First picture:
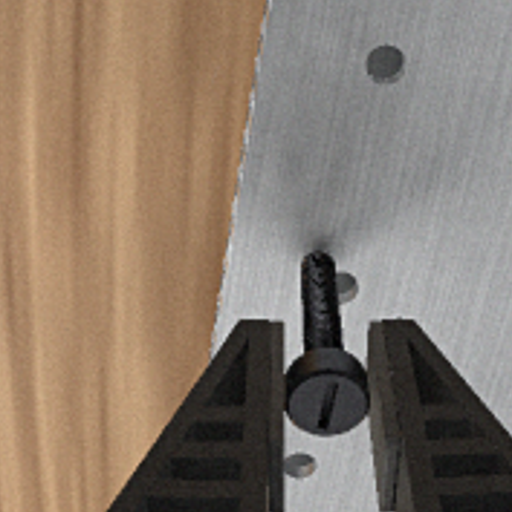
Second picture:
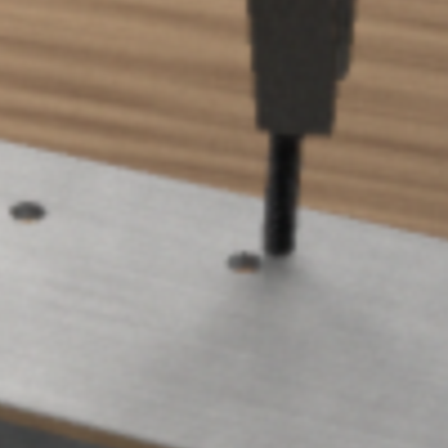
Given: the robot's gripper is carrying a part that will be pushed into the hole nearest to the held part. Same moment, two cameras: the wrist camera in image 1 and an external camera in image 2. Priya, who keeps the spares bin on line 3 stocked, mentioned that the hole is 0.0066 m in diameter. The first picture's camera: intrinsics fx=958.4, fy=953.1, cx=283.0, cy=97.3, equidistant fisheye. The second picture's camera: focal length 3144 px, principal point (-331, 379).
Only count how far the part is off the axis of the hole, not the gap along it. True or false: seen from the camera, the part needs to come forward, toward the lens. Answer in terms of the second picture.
True
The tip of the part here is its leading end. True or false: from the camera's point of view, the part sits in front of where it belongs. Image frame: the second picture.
False
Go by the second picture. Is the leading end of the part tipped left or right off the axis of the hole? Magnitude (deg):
0°
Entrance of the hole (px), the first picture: (339, 288)
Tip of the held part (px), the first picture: (317, 266)
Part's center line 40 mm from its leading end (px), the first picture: (327, 404)
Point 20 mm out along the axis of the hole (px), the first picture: (346, 350)
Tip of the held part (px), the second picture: (278, 248)
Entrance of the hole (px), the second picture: (245, 262)
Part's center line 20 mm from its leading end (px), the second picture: (285, 153)
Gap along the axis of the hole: 1.1 mm
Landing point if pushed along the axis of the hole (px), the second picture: (277, 254)
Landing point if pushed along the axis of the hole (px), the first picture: (317, 263)
